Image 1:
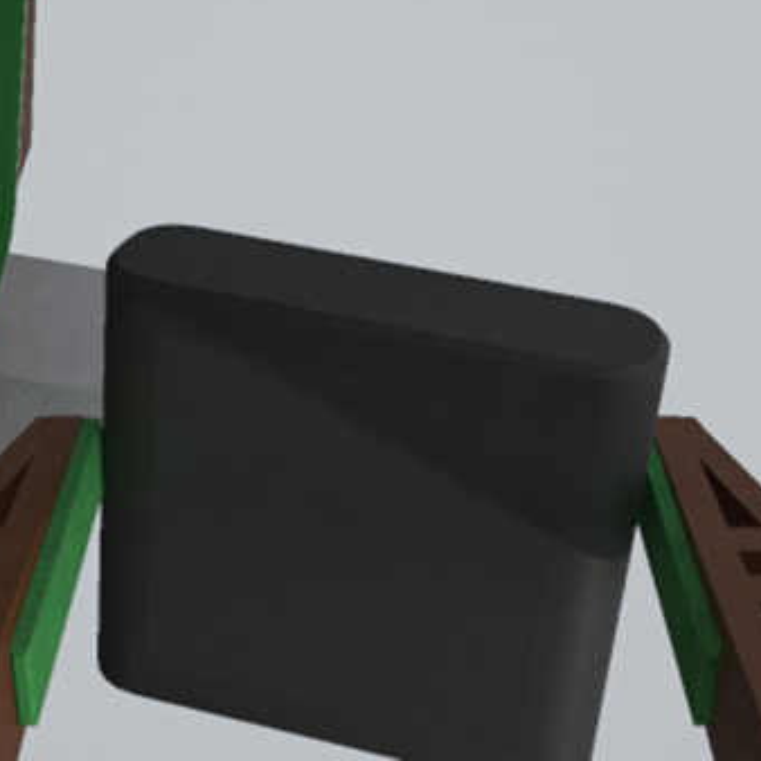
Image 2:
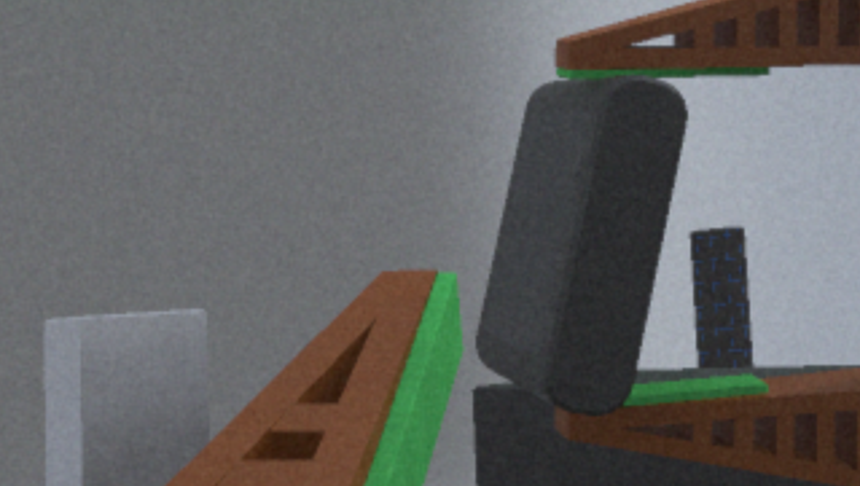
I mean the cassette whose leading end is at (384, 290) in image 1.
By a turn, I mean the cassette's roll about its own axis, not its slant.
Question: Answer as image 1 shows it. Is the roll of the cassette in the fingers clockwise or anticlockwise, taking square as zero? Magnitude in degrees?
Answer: 14° clockwise
